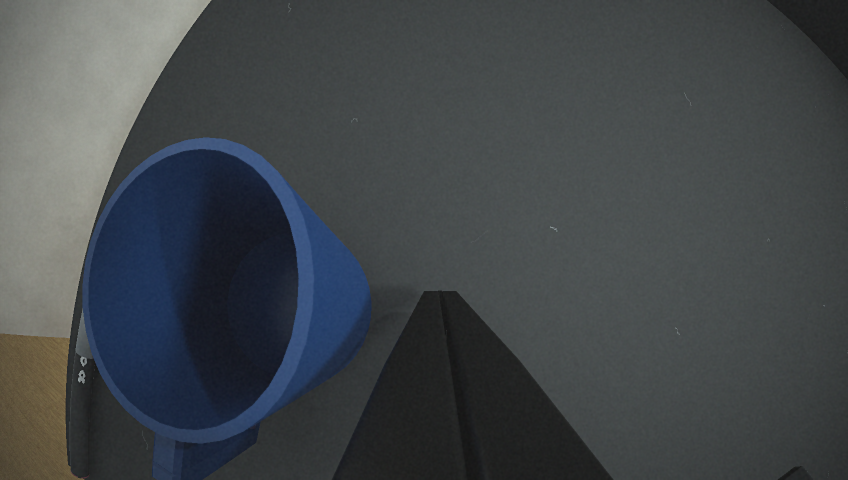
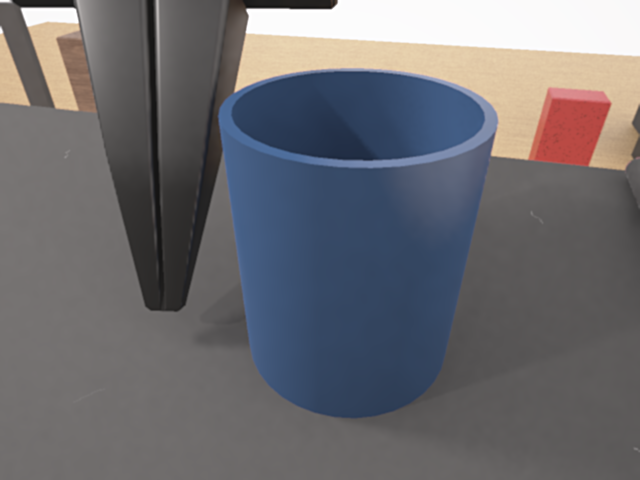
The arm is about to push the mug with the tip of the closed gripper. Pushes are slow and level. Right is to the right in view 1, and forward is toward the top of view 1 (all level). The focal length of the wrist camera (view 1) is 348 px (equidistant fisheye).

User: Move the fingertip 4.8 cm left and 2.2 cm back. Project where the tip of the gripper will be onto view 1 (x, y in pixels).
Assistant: (330, 343)

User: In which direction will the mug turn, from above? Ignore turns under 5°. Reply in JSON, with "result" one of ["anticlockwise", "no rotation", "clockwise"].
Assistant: {"result": "clockwise"}

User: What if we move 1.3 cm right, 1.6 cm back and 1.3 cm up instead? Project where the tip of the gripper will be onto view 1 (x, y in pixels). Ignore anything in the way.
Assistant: (473, 331)

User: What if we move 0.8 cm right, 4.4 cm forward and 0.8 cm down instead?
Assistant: (454, 205)

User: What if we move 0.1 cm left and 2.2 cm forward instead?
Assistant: (436, 246)

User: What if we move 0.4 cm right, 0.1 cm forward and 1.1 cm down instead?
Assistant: (445, 293)

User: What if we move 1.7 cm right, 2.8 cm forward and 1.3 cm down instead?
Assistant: (471, 239)

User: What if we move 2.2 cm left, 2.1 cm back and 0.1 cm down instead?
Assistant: (390, 342)

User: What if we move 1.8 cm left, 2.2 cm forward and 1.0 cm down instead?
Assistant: (400, 249)
